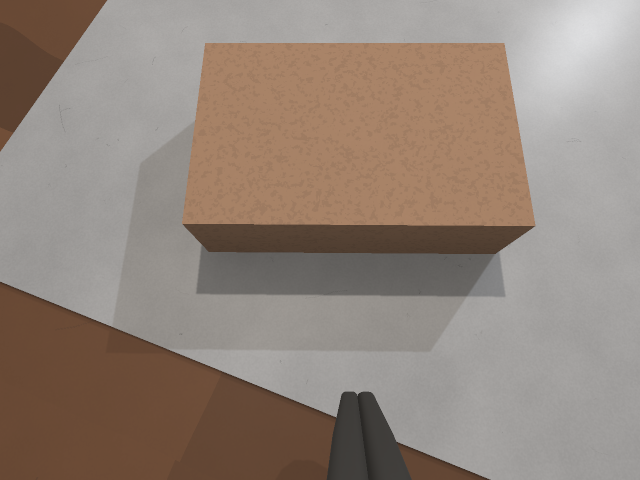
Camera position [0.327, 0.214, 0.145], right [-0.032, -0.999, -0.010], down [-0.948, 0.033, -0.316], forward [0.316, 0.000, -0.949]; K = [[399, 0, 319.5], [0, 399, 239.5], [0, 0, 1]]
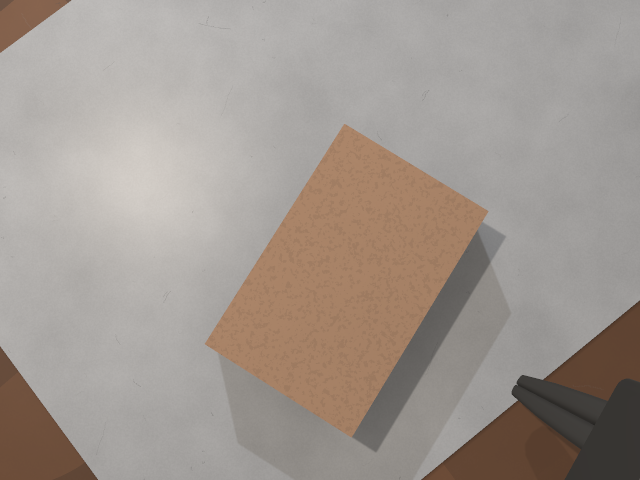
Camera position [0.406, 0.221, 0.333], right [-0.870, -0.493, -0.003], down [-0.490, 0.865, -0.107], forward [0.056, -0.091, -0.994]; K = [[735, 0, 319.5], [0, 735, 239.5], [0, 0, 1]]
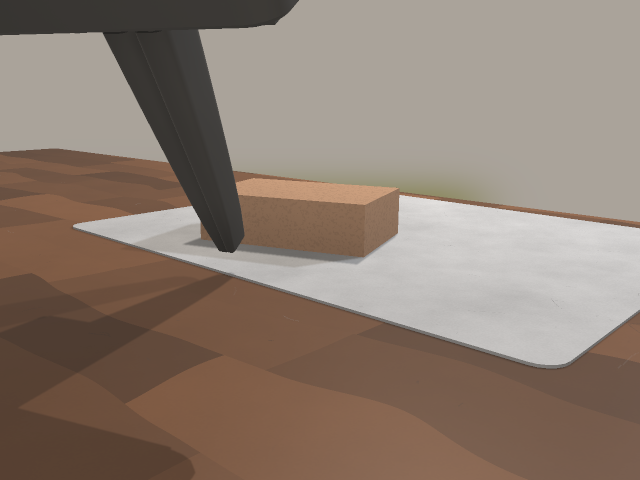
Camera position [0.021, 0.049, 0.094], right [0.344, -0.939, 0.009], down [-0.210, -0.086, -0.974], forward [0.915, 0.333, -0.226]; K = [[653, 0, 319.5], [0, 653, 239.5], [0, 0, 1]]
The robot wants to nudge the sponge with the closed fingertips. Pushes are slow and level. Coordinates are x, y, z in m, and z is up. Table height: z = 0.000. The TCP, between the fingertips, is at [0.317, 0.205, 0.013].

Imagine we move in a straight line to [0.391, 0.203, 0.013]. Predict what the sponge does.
It slides along with almost no turn.

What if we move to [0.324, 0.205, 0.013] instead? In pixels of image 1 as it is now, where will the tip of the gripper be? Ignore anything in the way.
[355, 382]

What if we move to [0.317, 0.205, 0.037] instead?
[363, 417]
